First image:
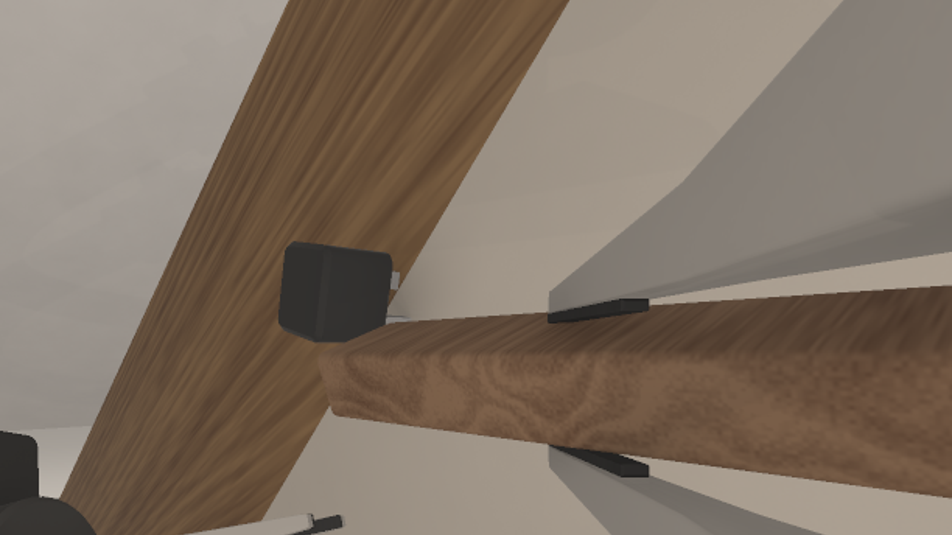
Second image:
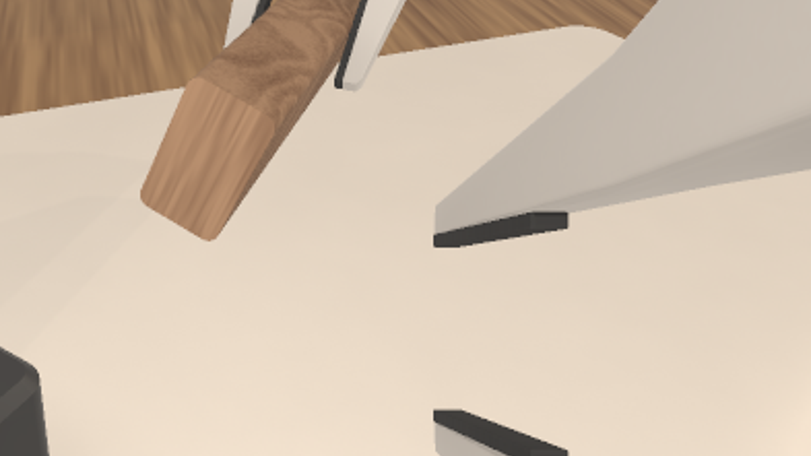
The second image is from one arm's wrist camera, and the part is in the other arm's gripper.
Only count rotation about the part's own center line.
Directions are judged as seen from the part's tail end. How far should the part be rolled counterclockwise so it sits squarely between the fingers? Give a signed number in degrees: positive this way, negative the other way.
-20
